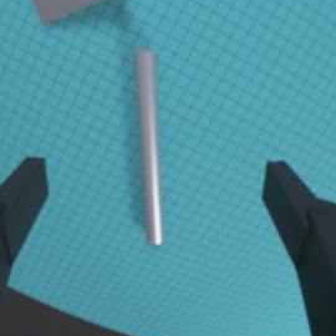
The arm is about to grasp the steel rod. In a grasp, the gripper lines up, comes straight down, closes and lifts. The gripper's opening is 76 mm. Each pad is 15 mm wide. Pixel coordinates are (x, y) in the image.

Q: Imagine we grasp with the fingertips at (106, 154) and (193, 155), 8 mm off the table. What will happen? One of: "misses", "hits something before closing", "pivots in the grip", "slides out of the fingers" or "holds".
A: holds
